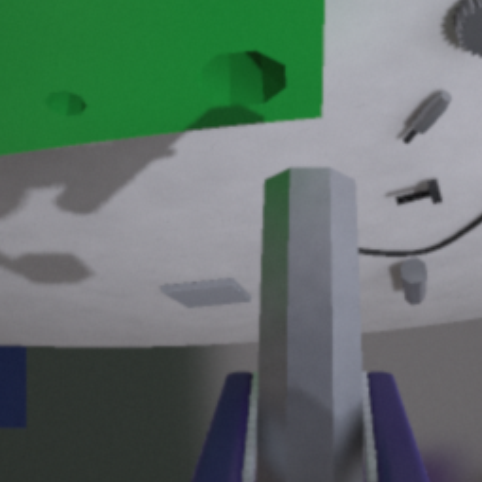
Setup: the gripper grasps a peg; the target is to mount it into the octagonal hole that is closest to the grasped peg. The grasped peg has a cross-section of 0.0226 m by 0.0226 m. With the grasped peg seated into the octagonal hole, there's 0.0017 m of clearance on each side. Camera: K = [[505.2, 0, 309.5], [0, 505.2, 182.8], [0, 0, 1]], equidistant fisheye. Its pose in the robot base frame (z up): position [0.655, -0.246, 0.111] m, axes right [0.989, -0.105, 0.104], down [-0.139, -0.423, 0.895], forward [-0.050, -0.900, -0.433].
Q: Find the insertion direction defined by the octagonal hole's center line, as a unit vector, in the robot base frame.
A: [0.00, 0.00, -1.00]

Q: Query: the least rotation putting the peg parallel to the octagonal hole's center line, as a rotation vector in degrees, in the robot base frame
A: [1, 6, 0]

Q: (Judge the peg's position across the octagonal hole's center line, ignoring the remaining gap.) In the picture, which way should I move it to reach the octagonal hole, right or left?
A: left

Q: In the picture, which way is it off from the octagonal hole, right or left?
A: right

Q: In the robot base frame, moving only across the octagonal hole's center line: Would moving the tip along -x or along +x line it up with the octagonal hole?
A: -x

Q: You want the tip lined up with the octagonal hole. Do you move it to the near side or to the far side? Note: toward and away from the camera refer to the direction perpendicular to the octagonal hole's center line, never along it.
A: Far side

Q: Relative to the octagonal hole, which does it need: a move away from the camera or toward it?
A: away

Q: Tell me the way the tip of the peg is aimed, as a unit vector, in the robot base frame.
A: [0.10, -0.01, -0.99]

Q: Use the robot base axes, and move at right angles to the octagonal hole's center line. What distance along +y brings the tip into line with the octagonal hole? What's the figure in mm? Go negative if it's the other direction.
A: -0.3

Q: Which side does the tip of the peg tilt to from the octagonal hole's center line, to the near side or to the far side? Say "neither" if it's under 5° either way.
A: neither

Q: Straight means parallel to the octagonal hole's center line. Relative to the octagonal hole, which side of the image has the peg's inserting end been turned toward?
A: Right

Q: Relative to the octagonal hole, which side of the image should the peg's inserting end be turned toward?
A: Left
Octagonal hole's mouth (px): (242, 80)
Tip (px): (309, 187)
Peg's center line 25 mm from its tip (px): (309, 283)
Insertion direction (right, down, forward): [-0.10, -0.90, 0.43]
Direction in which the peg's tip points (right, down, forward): [0.00, -0.90, 0.44]
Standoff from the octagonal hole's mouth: 37.8 mm
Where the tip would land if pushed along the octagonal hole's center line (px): (296, 71)
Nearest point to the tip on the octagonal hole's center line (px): (247, 197)
